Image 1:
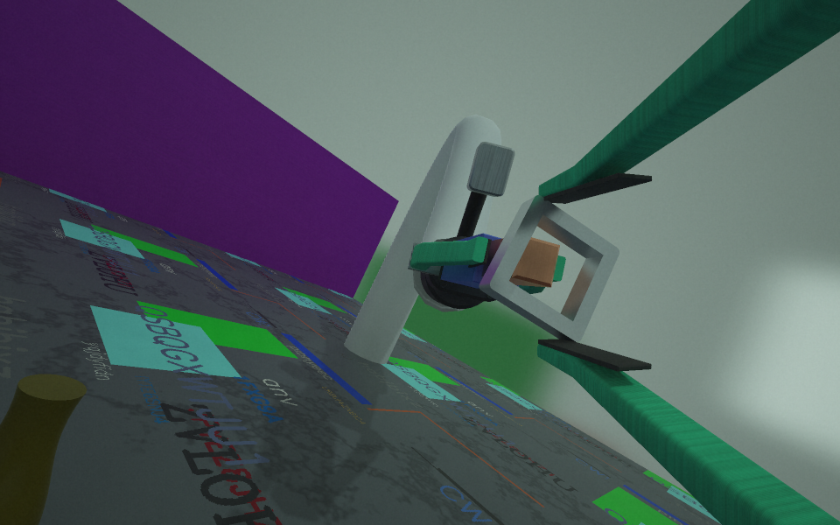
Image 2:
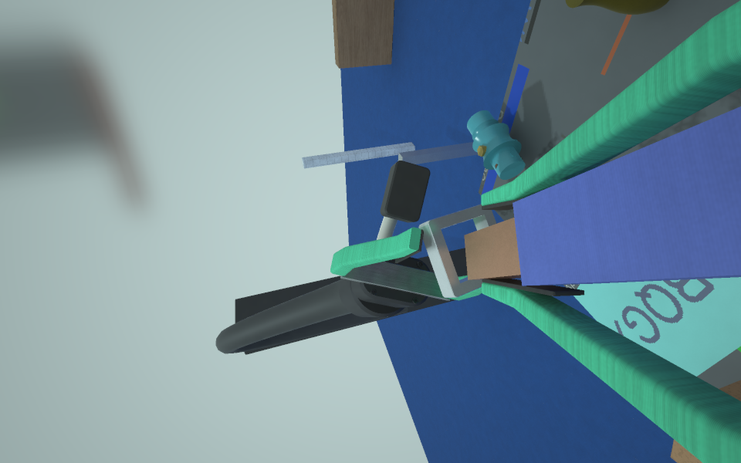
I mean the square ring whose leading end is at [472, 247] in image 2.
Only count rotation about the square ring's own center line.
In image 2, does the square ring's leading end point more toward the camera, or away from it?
toward
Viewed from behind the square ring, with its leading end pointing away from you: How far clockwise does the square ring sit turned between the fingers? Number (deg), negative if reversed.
31
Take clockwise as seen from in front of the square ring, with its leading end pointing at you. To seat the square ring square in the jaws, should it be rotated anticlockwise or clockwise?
clockwise
